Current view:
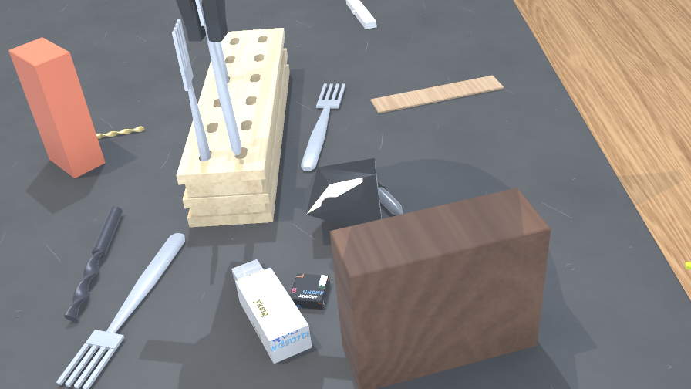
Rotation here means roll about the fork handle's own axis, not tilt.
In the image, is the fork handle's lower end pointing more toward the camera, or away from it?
Away
